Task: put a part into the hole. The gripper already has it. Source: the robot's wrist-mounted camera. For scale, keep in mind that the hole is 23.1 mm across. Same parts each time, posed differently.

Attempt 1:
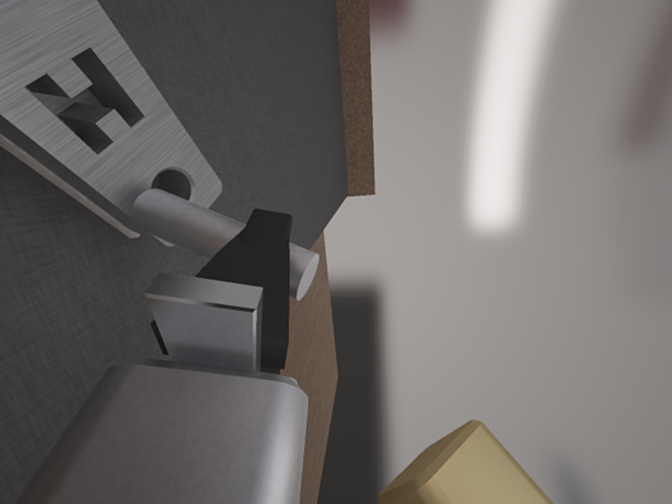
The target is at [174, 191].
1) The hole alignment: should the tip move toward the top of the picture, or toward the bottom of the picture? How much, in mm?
12.8 mm up
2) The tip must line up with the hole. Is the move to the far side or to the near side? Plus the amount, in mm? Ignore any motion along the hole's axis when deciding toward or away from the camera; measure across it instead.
11.9 mm to the far side
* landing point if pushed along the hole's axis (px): [145, 207]

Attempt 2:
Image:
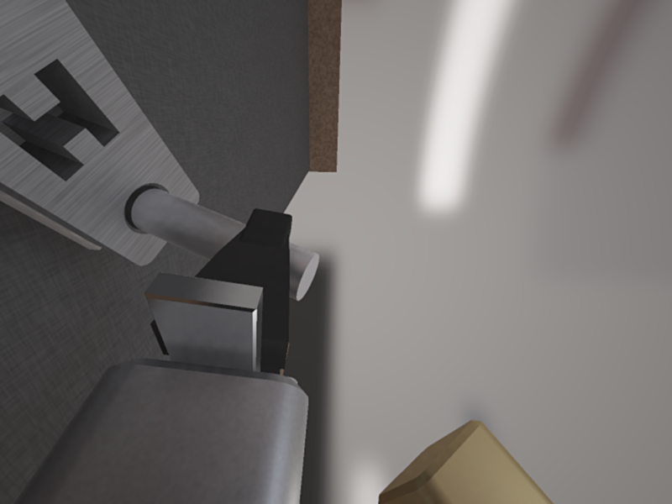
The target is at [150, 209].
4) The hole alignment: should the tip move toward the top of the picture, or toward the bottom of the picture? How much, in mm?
0.0 mm
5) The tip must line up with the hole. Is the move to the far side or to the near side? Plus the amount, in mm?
0.0 mm
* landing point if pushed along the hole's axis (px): [150, 209]

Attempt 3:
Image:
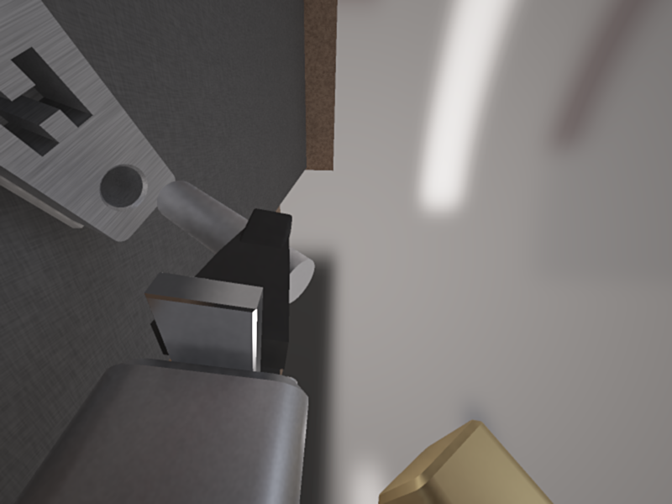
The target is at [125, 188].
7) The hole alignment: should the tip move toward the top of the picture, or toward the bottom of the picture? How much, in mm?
5.1 mm down
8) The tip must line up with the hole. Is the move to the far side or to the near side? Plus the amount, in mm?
4.5 mm to the near side
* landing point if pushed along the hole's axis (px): [136, 182]

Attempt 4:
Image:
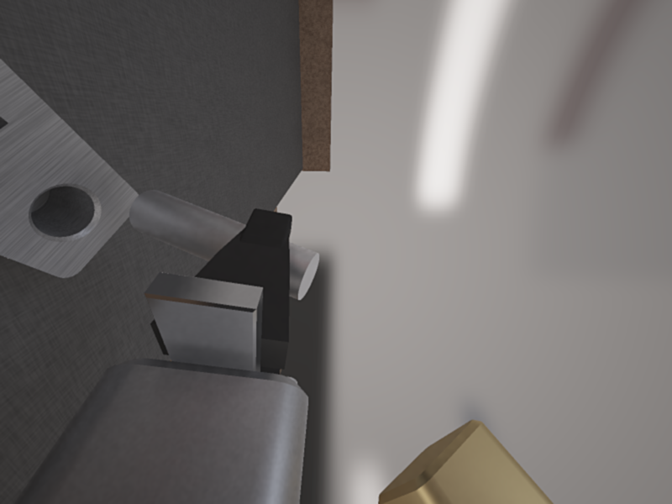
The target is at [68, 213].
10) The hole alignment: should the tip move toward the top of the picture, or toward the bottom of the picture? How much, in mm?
15.5 mm down
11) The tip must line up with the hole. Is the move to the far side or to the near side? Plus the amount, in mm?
16.9 mm to the near side
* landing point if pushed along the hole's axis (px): [120, 199]
